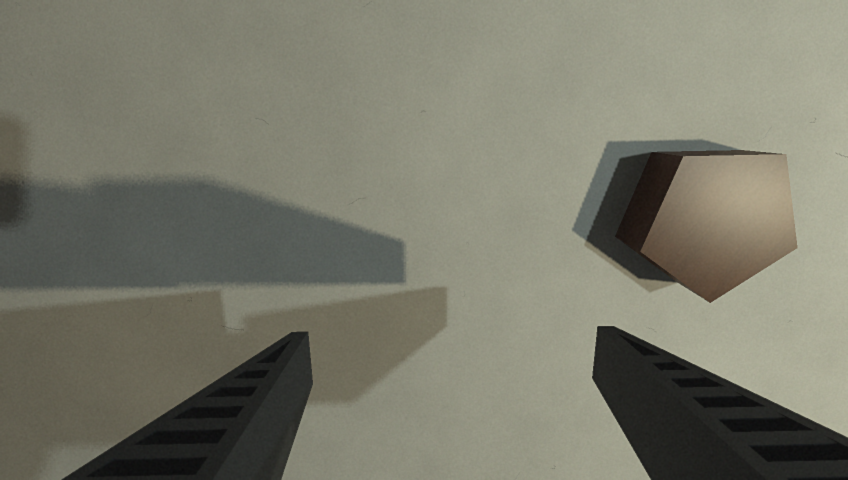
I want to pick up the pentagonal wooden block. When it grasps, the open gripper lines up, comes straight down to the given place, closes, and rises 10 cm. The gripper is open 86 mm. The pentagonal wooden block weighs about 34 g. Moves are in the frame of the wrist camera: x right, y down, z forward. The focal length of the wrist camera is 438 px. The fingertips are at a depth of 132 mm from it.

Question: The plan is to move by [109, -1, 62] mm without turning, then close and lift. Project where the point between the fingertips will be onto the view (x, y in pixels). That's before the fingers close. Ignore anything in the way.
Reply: [687, 316]

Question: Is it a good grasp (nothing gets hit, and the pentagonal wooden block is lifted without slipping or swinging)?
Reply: No.
